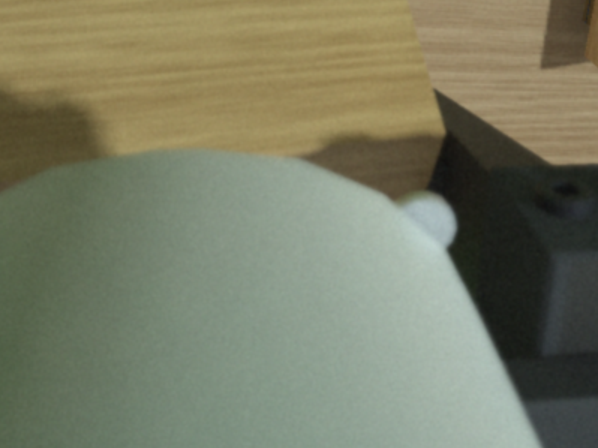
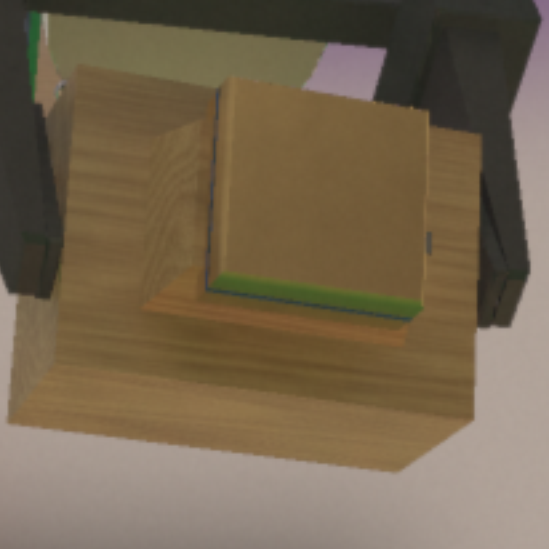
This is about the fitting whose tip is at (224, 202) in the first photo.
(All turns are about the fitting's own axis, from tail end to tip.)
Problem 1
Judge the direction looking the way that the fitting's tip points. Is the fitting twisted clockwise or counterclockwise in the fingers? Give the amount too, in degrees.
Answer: counterclockwise, 4°
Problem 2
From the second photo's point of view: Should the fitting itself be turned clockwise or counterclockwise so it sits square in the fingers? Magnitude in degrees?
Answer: counterclockwise, 4°
